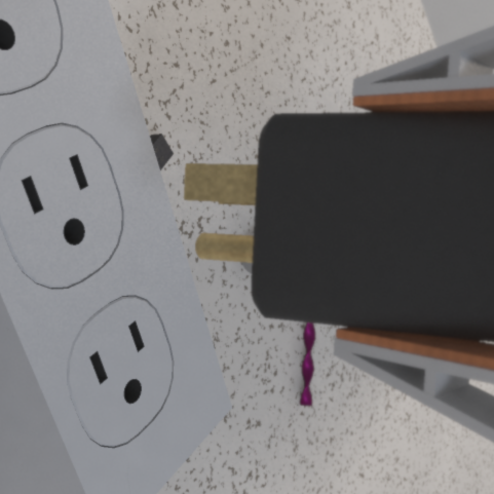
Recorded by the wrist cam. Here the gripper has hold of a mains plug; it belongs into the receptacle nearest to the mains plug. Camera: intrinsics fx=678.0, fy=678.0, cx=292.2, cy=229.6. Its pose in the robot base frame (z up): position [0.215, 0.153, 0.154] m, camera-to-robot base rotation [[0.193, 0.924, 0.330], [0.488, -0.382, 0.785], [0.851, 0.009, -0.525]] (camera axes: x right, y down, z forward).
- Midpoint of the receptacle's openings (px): (64, 206)
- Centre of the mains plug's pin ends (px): (201, 213)
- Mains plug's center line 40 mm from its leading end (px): (424, 223)
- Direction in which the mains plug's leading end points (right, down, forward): [-0.93, -0.05, 0.36]
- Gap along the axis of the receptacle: 3.6 cm
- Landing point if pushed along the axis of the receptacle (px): (65, 213)
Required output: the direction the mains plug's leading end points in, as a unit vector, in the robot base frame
[-0.11, -0.15, -0.98]
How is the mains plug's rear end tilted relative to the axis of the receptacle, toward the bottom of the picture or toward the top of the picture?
Down
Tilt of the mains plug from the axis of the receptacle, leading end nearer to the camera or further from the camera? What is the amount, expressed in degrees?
Nearer, 10 degrees
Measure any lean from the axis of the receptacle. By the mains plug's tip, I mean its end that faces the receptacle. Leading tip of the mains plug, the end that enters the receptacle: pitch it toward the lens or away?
Away
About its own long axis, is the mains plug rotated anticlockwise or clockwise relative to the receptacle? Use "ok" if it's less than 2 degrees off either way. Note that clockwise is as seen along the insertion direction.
Clockwise
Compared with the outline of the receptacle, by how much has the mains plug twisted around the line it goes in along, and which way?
Clockwise, 26°.
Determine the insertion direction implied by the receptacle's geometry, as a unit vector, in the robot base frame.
[0.00, 0.00, -1.00]
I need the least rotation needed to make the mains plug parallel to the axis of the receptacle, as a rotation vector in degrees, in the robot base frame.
[9, -6, 0]
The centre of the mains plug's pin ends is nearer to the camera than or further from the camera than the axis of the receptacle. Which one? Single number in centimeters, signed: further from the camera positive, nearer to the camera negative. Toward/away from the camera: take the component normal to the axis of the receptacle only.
0.0
